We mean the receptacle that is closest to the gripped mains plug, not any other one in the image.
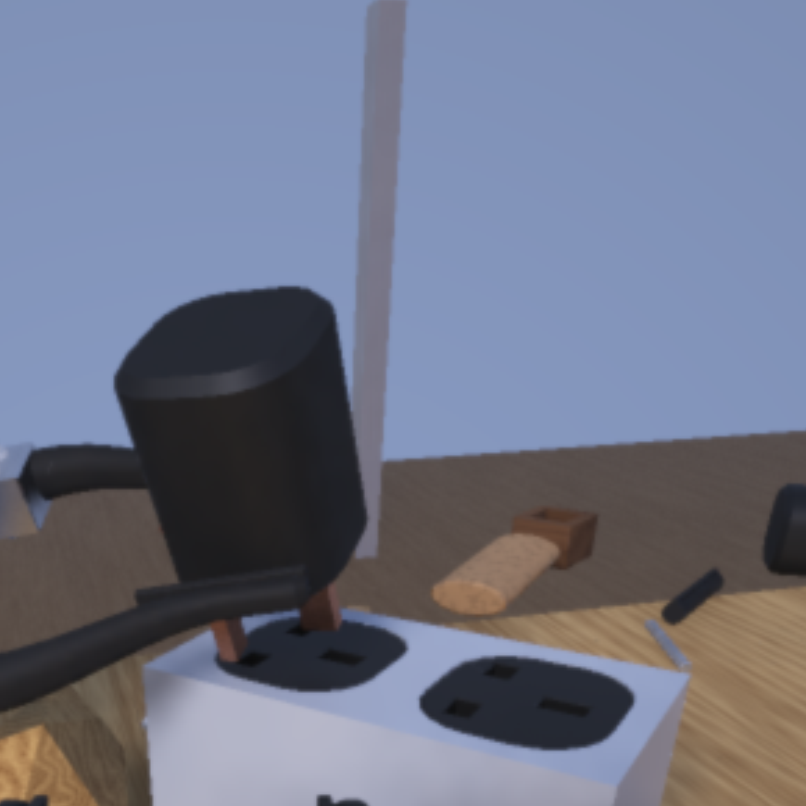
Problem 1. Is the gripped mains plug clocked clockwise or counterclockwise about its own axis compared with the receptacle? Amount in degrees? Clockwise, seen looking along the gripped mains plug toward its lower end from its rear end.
counterclockwise, 9°

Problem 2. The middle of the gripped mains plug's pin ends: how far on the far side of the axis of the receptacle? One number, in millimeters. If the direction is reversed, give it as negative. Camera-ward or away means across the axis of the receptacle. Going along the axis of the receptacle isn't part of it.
-2.4

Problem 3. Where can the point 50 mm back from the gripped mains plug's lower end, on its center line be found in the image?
[239, 413]

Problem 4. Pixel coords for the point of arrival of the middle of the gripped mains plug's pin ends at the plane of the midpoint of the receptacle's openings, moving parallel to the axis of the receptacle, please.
[291, 654]

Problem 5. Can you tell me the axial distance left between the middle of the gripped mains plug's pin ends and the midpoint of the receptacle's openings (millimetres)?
7.3 mm

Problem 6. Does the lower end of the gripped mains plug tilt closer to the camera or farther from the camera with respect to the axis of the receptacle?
farther

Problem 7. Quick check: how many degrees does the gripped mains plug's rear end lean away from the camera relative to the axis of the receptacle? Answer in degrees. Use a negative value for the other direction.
-17

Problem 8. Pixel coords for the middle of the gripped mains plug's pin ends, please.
[291, 624]

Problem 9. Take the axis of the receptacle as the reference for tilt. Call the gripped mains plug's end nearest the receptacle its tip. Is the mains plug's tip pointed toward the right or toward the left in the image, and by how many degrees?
Toward the right, 11°

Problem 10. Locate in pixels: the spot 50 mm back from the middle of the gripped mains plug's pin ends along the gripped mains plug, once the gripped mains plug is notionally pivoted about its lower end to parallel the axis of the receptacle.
[293, 384]

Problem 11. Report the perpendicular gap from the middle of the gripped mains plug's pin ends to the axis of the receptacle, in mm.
5.4 mm
